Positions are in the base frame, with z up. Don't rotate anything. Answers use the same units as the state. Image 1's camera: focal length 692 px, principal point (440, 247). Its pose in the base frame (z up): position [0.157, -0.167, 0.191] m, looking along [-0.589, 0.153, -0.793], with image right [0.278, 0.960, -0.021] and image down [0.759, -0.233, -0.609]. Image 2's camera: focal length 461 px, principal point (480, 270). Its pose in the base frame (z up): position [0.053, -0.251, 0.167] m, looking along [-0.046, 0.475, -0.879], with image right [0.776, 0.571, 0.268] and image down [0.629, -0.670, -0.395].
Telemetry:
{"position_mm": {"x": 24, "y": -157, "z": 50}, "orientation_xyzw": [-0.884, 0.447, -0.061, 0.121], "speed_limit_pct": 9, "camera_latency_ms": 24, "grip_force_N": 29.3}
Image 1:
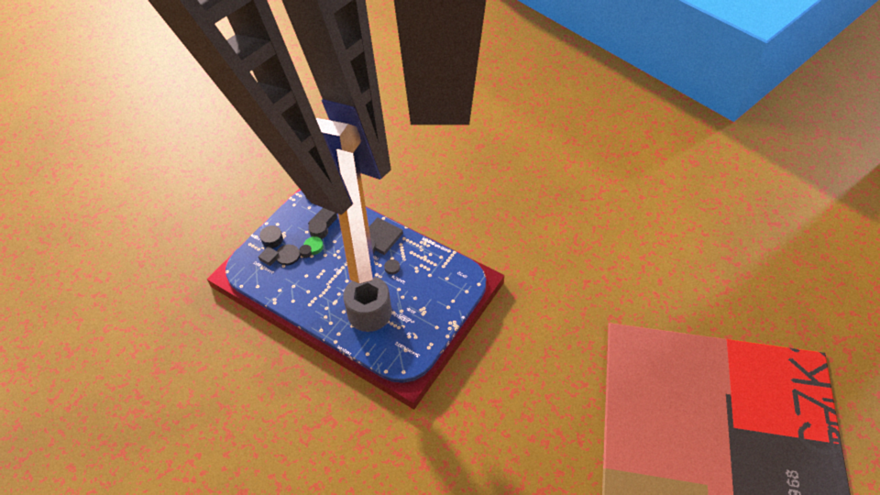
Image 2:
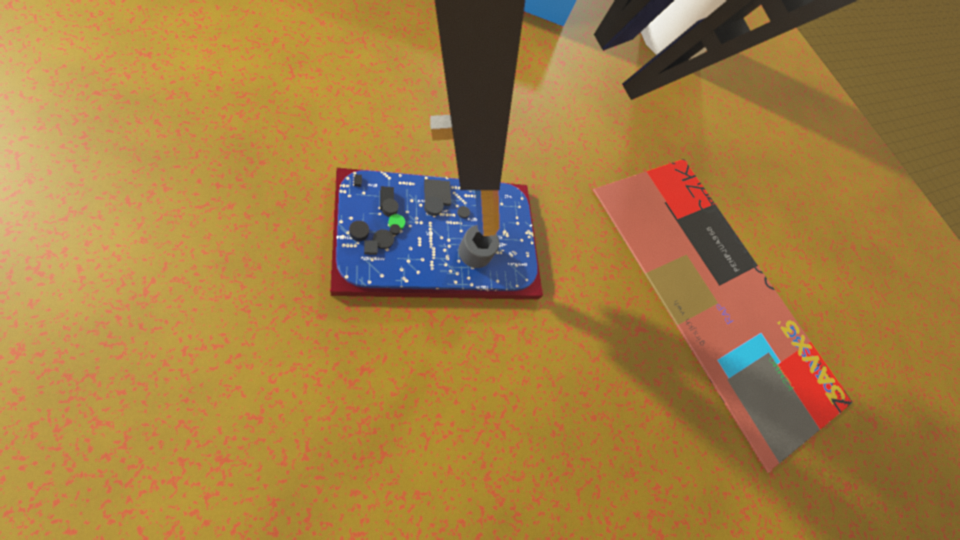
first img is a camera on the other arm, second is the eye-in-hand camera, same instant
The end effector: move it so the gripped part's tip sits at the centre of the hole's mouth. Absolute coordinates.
{"x": 24, "y": -157, "z": 42}
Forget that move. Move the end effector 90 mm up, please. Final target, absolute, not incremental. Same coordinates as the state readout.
{"x": 24, "y": -157, "z": 140}
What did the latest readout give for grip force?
29.3 N
